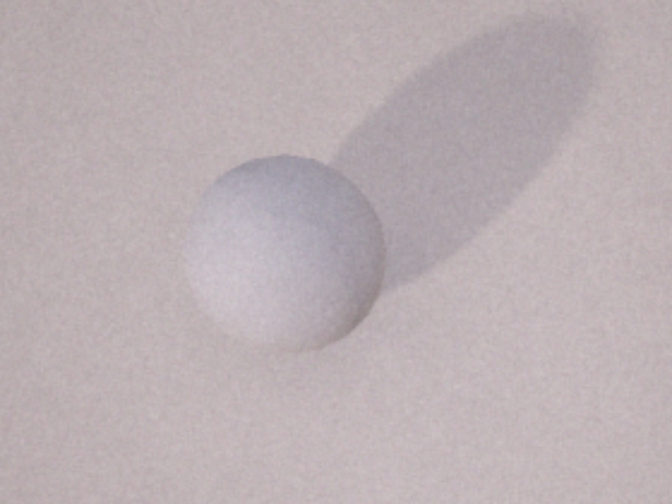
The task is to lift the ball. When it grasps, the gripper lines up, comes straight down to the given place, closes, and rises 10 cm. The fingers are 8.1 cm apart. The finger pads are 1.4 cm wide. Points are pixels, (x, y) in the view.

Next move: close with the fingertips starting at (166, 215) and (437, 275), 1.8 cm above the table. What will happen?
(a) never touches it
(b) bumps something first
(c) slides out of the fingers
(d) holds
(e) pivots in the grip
d
